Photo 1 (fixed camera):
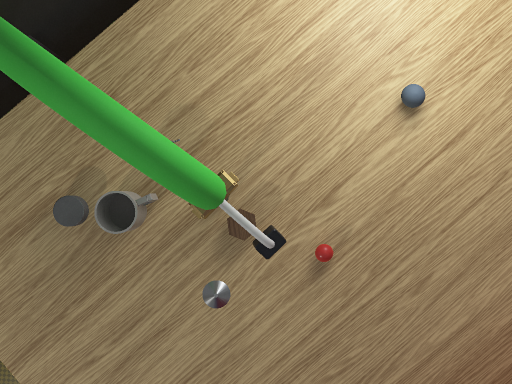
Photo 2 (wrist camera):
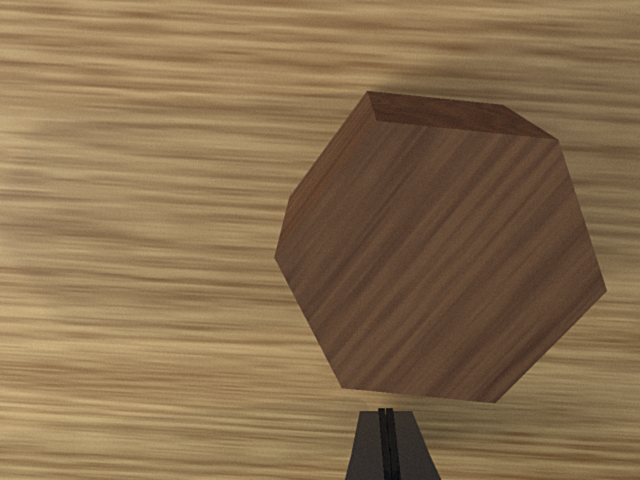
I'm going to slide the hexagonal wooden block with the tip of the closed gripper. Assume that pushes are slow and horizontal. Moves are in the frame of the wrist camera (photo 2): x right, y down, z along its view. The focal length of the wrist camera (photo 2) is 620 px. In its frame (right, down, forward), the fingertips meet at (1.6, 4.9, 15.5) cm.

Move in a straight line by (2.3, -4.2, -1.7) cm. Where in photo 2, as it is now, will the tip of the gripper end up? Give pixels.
(494, 271)

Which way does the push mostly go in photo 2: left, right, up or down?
up

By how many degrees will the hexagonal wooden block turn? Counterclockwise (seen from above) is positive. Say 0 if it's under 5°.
30

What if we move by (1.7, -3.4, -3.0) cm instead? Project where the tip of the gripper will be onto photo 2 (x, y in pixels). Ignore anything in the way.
(486, 314)
